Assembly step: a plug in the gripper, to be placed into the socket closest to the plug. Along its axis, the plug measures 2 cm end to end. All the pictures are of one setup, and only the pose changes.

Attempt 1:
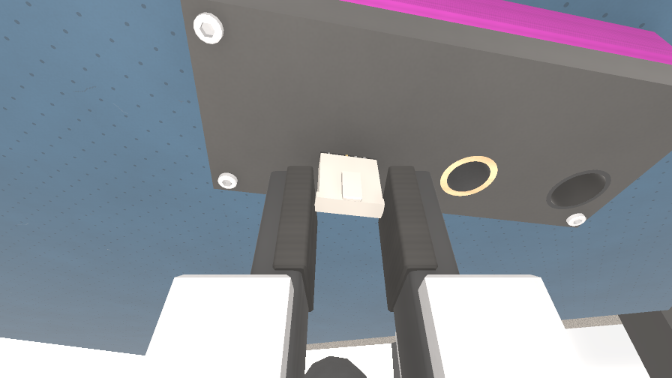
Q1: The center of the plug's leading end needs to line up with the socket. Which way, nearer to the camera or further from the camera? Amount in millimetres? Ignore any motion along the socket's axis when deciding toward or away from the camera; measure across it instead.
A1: 0 mm
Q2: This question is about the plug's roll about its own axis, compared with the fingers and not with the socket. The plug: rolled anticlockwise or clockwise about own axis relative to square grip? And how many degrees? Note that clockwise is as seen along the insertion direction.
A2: 9.6 deg clockwise
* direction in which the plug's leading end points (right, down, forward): [-0.01, -0.71, 0.70]

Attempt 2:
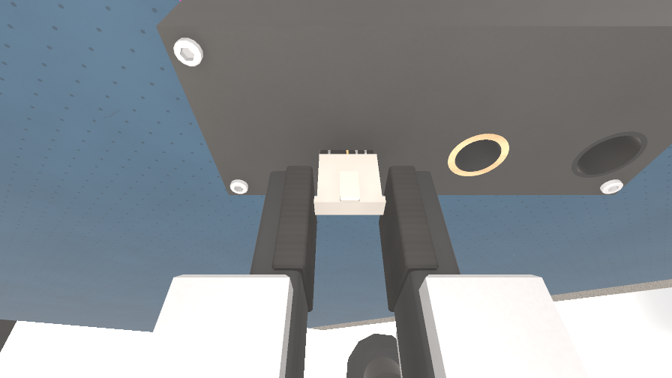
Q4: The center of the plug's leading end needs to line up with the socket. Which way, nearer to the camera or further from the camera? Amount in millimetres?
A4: 0 mm
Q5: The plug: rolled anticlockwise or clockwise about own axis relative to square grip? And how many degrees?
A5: 0.0 deg
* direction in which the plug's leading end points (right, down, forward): [0.00, -0.76, 0.65]

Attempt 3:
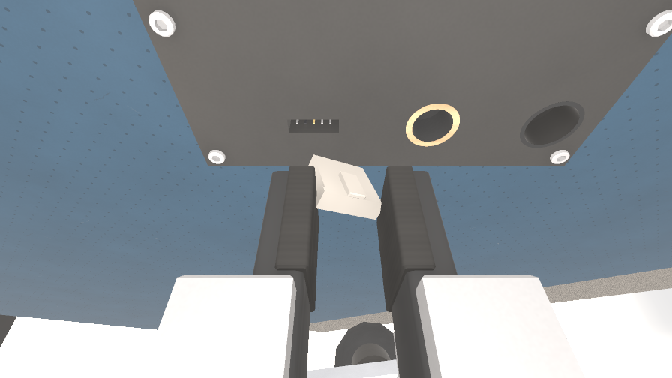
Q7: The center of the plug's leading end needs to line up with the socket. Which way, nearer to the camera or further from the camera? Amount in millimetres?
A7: 3 mm nearer
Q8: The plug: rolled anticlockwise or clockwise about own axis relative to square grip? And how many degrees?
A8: 25.0 deg clockwise
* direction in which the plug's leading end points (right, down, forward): [-0.24, -0.60, 0.77]

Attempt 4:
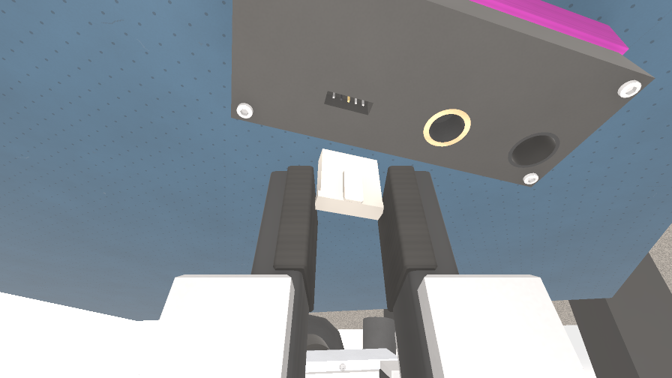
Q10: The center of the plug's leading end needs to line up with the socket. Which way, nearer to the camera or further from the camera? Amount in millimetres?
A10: 2 mm nearer
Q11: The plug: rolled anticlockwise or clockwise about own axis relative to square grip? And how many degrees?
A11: 16.1 deg clockwise
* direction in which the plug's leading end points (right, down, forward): [0.00, -0.76, 0.65]

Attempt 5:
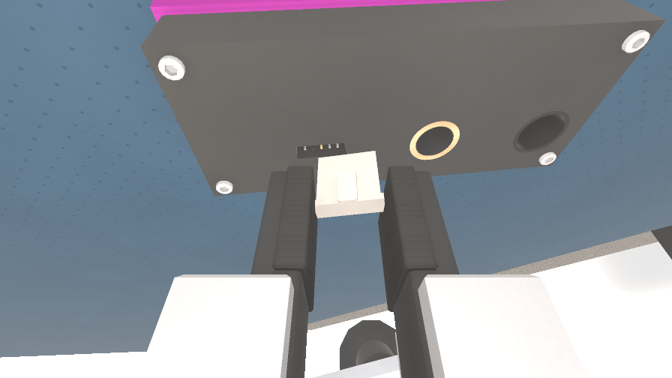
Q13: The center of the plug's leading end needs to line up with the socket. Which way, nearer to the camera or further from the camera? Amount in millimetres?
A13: 6 mm further
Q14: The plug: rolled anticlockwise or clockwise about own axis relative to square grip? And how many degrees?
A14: 9.8 deg anticlockwise
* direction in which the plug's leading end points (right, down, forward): [0.00, -0.76, 0.65]

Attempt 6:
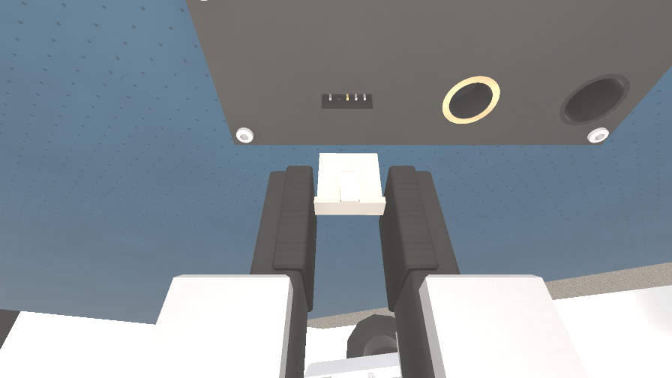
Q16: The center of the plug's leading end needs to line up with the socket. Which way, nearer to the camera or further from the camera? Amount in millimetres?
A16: 8 mm nearer
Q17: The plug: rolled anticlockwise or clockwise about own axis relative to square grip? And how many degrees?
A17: 0.0 deg
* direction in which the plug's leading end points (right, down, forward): [0.01, -0.78, 0.62]

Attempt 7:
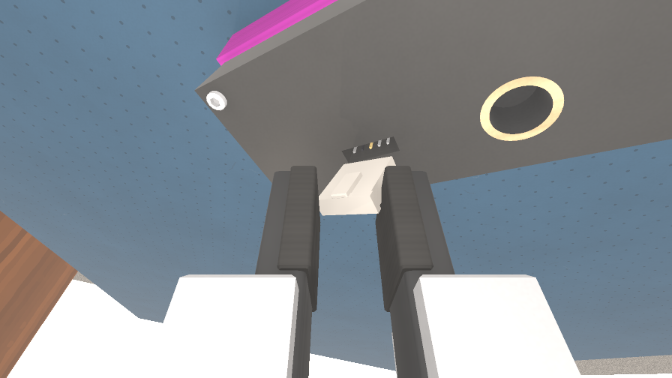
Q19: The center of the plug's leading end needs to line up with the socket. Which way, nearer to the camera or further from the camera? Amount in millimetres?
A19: 3 mm nearer
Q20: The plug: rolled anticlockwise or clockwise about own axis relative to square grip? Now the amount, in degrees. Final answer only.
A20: 28.8 deg anticlockwise
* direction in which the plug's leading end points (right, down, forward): [0.45, -0.61, 0.65]
